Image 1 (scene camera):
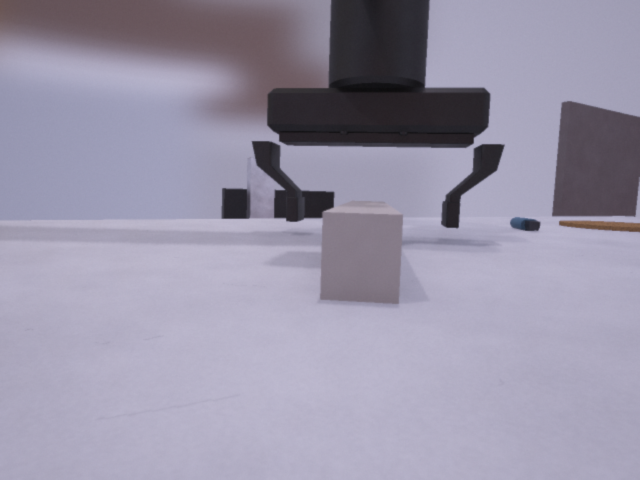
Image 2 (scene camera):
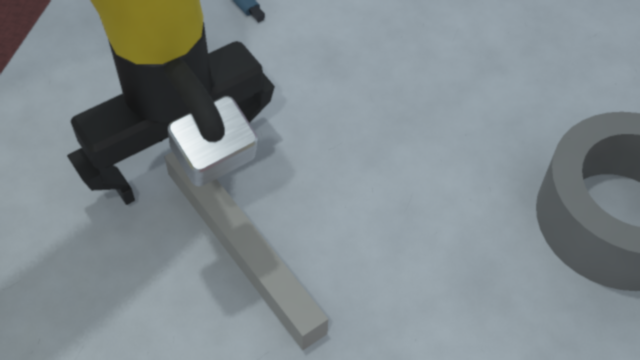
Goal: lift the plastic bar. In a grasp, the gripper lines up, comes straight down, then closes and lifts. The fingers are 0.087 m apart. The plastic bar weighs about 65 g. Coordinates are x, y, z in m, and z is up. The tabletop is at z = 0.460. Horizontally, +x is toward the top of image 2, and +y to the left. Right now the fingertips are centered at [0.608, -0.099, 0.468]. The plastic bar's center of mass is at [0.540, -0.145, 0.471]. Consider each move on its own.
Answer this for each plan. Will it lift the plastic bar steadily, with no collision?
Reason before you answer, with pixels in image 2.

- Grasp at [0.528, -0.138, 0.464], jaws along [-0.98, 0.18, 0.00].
Open fingertips: [214, 320] and [245, 208]
Their height above the table: 0.004 m
Way in: clear.
The fingers overlap it by 0.018 m from their tips.
Width at the pads: 0.040 m
Once gripped, the pads press on it head-on.
Weight: about 65 g
Center of mass: [242, 241], 0.007 m horizontally from the middle of where it's gripped
The pads can hold that.
Answer: Yes

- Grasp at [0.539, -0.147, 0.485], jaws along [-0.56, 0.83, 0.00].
Open fingertips: [185, 263] and [298, 201]
Their height above the table: 0.025 m
Way in: clear.
Between the pads: nothing. They close 0.003 m short of it.
Answer: No

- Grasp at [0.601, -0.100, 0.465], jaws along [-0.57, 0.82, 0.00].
Open fingertips: [129, 199] and [235, 144]
Their height above the table: 0.005 m
Way in: clear.
The fingers overlap it by 0.017 m from their tips.
Width at the pads: 0.019 m
Once gripped, the pads press on it head-on.
Weight: about 65 g
Center of mass: [242, 241], 0.077 m horizontally from the middle of where it's gripped
The pads can hold that.
Answer: Yes

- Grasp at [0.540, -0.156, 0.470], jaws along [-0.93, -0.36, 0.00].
Open fingertips: [238, 191] and [279, 296]
Their height above the table: 0.010 m
Way in: a finger hits the plastic bar at [298, 291].
Answer: No

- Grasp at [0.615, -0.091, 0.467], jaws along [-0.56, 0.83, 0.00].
Open fingertips: [118, 181] and [224, 128]
Their height above the table: 0.007 m
Way in: clear.
The fingers overlap it by 0.015 m from their tips.
Width at the pads: 0.019 m
Once gripped, the pads press on it head-on.
Weight: about 65 g
Center of mass: [242, 241], 0.084 m horizontally from the middle of where it's gripped
The pads can hold that.
Answer: Yes

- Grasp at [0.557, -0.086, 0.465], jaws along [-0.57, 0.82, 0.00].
Open fingertips: [100, 253] and [212, 193]
Their height above the table: 0.005 m
Way in: a finger hits the plastic bar at [224, 188].
Answer: No
